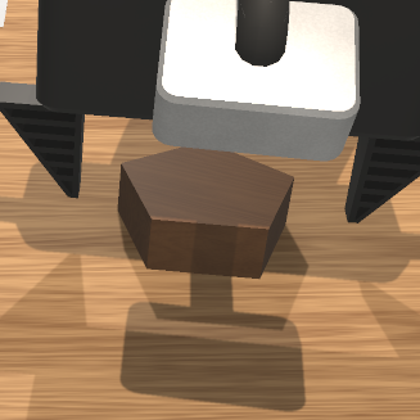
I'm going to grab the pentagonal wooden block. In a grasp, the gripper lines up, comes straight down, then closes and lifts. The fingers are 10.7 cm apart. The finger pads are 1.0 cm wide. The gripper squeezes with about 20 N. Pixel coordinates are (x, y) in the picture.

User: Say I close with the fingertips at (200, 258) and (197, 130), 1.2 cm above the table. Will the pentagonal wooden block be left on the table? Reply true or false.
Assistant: false
